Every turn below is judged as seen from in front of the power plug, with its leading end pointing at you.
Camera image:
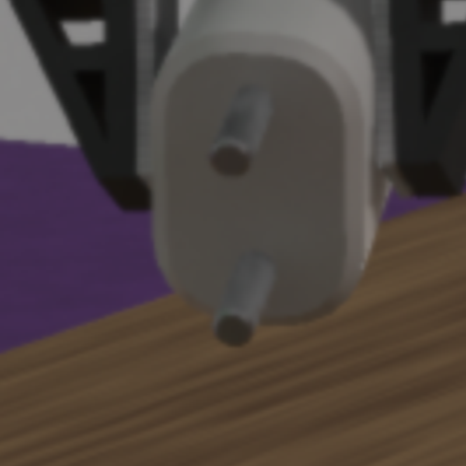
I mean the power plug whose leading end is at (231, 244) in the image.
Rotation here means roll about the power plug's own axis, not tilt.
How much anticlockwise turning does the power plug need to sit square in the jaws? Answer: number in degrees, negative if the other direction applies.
6

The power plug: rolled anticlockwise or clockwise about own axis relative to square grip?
clockwise
